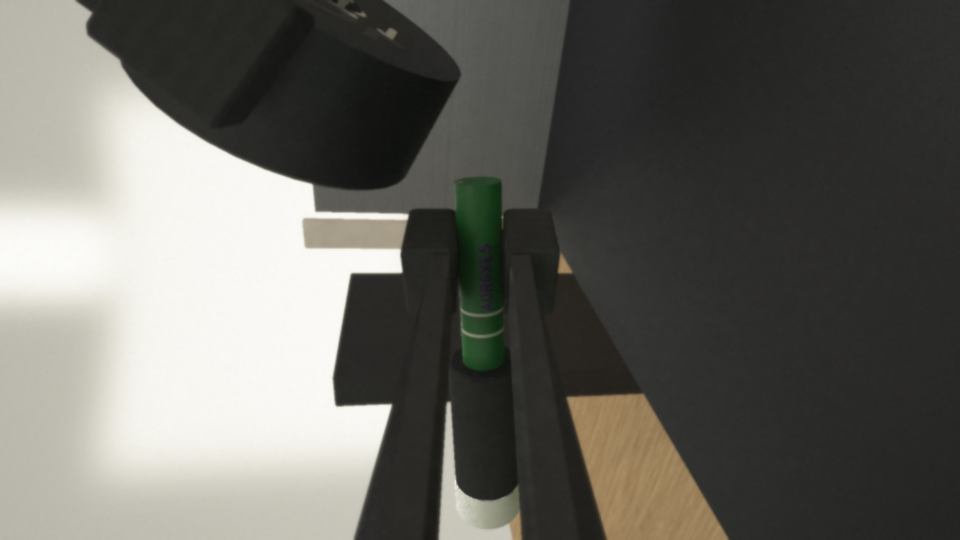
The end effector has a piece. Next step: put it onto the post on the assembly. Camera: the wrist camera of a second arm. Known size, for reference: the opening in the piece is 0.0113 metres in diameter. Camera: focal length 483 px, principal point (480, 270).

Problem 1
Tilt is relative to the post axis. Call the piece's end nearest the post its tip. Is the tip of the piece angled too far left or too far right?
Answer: Too far left
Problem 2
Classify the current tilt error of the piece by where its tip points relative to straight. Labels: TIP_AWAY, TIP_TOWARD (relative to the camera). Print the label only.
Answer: TIP_AWAY
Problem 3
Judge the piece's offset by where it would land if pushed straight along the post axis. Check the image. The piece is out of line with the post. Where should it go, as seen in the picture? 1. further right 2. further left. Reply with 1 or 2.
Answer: 1
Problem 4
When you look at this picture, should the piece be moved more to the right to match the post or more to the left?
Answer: right
